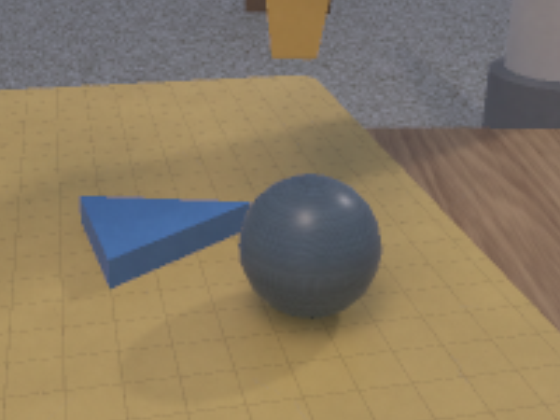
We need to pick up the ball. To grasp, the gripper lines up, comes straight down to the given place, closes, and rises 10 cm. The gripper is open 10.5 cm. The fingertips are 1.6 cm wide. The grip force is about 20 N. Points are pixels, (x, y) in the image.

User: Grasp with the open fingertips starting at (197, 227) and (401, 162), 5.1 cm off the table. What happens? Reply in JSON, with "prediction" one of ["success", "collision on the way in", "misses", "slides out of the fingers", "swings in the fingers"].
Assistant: {"prediction": "slides out of the fingers"}
